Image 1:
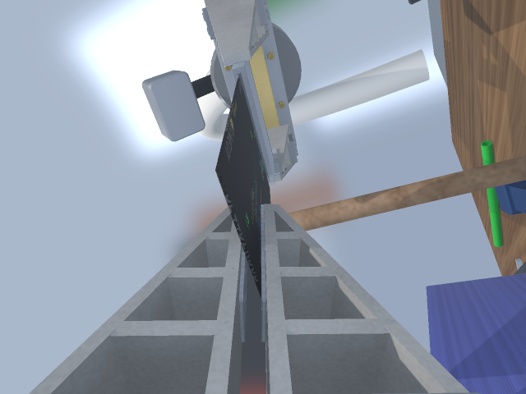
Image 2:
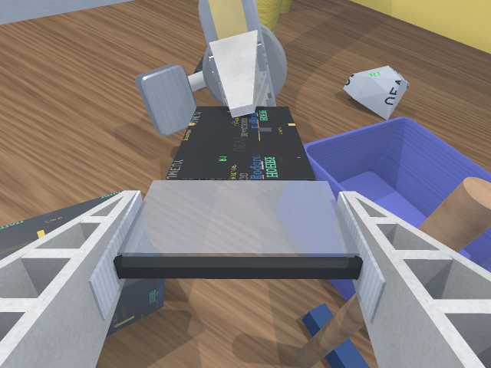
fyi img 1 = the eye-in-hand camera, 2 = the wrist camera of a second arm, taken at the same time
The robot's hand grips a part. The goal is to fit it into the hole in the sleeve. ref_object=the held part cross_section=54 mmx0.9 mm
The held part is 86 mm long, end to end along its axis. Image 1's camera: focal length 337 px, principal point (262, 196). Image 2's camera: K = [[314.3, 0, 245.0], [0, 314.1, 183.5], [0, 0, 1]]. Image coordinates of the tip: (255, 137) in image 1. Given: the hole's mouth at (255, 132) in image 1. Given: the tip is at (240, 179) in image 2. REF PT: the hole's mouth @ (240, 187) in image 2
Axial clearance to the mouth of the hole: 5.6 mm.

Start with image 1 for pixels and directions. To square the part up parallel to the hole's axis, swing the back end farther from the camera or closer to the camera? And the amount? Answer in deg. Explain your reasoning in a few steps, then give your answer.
Tip at (255, 137)
50 mm back along its center line: (254, 193)
If it were straight, that would be at (254, 193)
The difference has a component of 0.0 px closer to the camera
At about 2.65 px/mm, that's 0.0 / 2.65 = 0.0 mm
Its back end leans asin(0.0 / 50) = 0° that way
=> 0°

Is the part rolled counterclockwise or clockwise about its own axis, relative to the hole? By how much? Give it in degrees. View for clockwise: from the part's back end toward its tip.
0°

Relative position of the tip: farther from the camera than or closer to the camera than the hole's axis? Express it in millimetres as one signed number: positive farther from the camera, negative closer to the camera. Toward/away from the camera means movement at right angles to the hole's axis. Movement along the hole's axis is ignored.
0.1

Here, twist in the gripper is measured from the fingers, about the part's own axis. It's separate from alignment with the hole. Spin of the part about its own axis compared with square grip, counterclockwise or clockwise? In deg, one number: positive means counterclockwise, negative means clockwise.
14
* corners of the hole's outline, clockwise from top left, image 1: (238, 76), (241, 76), (269, 180), (266, 181)
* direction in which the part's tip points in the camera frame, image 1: [-0.01, -0.51, 0.86]
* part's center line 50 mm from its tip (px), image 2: (242, 128)
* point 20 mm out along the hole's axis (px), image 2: (241, 161)
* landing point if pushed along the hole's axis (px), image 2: (240, 187)
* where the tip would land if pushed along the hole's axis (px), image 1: (255, 133)
